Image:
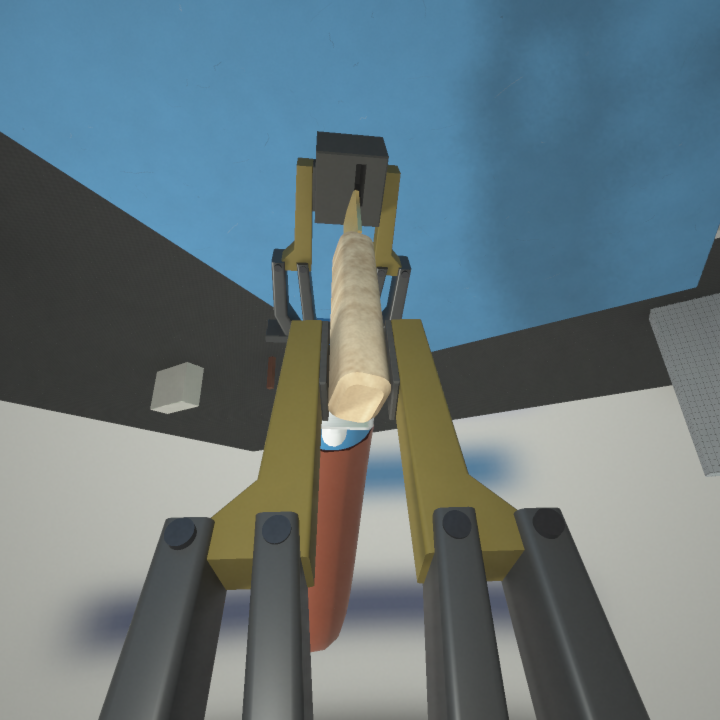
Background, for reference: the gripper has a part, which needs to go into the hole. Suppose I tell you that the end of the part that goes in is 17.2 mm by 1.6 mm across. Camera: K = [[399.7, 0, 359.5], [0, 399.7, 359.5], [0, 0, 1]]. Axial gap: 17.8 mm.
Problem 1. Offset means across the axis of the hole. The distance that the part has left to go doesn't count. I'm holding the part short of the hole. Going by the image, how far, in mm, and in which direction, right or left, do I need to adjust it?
5.2 mm, right

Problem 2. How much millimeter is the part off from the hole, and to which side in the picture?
5.2 mm to the left

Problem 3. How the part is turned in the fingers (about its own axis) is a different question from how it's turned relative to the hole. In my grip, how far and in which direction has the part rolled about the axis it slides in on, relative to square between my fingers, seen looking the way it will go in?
18.6° clockwise

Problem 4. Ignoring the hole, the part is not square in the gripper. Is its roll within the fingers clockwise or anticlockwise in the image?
Clockwise

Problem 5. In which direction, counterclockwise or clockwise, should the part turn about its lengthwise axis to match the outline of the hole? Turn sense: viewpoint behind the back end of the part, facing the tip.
Counterclockwise

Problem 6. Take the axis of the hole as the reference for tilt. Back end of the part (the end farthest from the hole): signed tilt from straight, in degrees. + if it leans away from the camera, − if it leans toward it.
-2.7°

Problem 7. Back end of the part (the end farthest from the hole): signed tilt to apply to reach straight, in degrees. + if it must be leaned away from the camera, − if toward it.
2.7°

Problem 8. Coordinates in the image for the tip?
(350, 202)

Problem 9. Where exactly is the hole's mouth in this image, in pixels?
(359, 185)

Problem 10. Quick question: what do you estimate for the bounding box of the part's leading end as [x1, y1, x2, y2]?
[346, 191, 354, 212]

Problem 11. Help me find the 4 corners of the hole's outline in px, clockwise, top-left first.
(356, 163), (366, 164), (362, 206), (352, 205)

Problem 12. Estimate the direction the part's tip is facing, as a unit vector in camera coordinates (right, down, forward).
[-0.03, -0.68, 0.73]

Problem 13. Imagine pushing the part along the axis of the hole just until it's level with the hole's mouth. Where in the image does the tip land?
(349, 186)

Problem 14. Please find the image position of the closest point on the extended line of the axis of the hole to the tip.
(361, 201)

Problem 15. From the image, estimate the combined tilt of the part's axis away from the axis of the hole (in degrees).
2.9°
